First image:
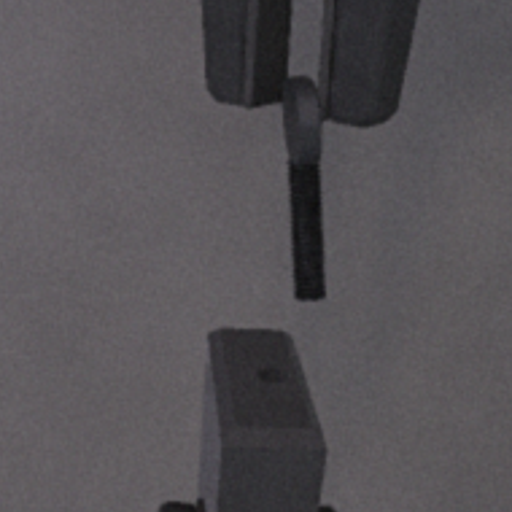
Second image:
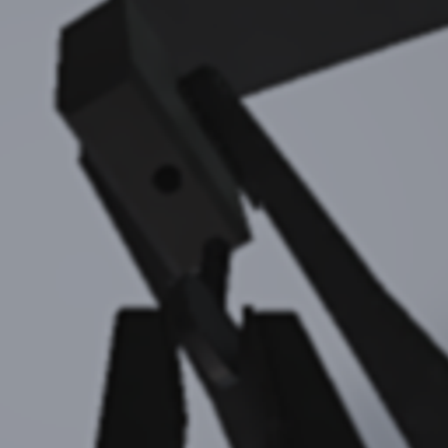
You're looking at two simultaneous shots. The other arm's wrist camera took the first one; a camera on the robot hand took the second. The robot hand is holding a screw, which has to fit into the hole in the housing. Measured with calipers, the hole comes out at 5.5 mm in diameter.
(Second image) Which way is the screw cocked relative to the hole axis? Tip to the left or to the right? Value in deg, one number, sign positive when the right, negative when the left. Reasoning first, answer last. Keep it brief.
Tip at [217, 249]
30 mm back along its center line: [205, 342]
If it were straight, that would be at [237, 345]
The difference has a component of 30.9 px to the left
At about 7.13 px/mm, that's 30.9 / 7.13 = 4.3 mm
Its tail end leans asin(4.3 / 30) = 8° that way, so its tip points to the right
Answer: +8

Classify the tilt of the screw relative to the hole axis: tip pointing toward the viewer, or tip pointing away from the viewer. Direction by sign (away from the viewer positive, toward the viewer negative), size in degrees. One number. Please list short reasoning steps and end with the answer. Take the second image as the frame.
Tip at [217, 249]
30 mm back along its center line: [205, 342]
If it were straight, that would be at [237, 345]
The difference has a component of 7.3 px toward the viewer
At about 6.08 px/mm, that's 7.3 / 6.08 = 1.2 mm
Its tail end leans asin(1.2 / 30) = 2° that way, so its tip points away from the viewer
Answer: +2

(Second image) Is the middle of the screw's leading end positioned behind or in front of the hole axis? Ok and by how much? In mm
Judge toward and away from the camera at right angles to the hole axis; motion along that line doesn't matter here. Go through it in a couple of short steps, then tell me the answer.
The second image: tip at [217, 249], hole at [167, 179]
The first image: tip at [309, 297], hole at [272, 375]
Let g be the gap along the axis, d the offset away from the second image's camera, and s the offset to the right in the second image
s ≈ 6.0 mm
In the second image it looks 12.5 mm out along the axis: 0.4 g + 0.92 d - 0.03 s = 12.5
In the first image it looks 12.1 mm out along the axis: 0.9 g - 0.43 d - 0.1 s = 12.1
Solving: g = 17.1 mm, d = 6.3 mm
Answer: 6.3 mm behind

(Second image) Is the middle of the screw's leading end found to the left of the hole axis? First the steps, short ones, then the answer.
Tip at [217, 249], hole at [167, 179]
Gap along the axis ≈ 17.2 mm
Pushed straight in, it lands at [207, 205]
Its miss has a component of 34.4 px to the right
Scale that way ≈ 5.76 px/mm
Offset = 34.4 / 5.76 = 6.0 mm
Answer: no

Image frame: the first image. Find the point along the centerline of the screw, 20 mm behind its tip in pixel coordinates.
[303, 164]

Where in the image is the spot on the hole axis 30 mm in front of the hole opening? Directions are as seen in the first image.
[288, 198]

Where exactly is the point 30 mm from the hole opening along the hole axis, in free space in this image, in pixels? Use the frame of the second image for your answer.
[180, 258]

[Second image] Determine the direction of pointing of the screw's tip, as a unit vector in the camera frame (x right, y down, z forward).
[0.15, -0.46, 0.88]

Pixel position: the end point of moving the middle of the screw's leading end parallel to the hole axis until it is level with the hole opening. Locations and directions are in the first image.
[298, 399]

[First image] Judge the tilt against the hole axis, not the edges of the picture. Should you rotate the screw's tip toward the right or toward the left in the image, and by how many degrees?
Toward the left, 8°

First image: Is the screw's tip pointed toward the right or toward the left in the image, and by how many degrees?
Toward the right, 8°
